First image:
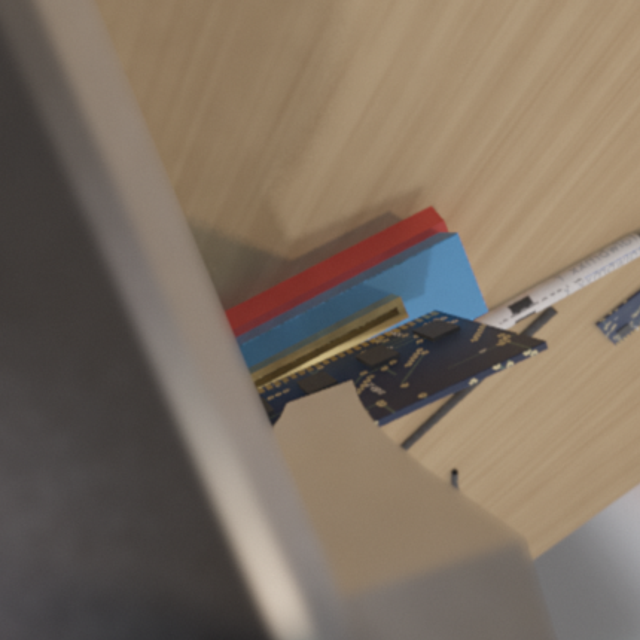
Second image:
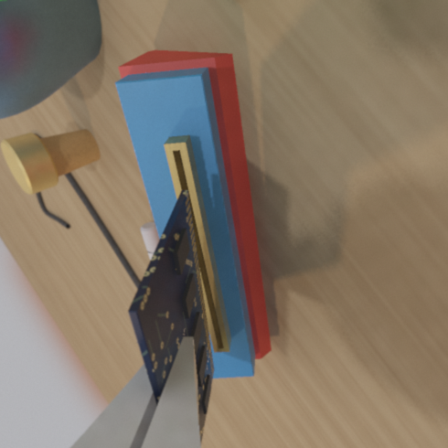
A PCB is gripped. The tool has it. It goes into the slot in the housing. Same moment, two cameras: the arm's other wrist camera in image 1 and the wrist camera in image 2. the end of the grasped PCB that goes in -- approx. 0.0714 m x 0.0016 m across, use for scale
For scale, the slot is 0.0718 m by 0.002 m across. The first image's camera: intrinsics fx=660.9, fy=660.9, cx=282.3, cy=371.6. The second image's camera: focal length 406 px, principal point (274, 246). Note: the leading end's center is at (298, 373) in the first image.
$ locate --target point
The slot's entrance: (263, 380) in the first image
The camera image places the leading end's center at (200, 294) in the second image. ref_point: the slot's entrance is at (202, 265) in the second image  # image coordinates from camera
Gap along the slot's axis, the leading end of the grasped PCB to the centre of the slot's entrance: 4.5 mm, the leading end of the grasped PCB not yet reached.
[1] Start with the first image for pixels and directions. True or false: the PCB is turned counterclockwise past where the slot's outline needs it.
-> False
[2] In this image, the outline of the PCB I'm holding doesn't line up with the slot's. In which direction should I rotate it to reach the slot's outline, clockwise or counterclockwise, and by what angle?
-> Counterclockwise, 5°.
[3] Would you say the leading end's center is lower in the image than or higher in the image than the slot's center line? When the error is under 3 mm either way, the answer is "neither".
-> neither
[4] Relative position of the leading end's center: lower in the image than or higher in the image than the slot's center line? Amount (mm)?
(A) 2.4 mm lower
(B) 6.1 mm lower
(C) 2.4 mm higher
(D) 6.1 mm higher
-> C
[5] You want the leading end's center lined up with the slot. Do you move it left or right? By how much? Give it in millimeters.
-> 7.4 mm left
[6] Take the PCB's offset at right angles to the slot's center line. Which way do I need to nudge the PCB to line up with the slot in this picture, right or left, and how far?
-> Left, 7.4 mm
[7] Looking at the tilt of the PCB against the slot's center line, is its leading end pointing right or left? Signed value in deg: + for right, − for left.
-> -4
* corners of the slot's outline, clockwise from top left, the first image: (127, 447), (392, 308), (395, 316), (131, 454)
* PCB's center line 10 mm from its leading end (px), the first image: (311, 384)
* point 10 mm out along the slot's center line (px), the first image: (270, 391)
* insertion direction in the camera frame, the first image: [-0.18, -0.22, 0.96]
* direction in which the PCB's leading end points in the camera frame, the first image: [-0.24, -0.22, 0.95]
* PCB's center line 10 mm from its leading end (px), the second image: (194, 319)
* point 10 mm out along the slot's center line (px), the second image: (196, 285)
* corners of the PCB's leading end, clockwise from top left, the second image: (182, 194), (188, 194), (214, 366), (209, 366)
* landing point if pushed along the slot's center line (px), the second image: (203, 285)
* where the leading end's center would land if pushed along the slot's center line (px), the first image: (294, 369)
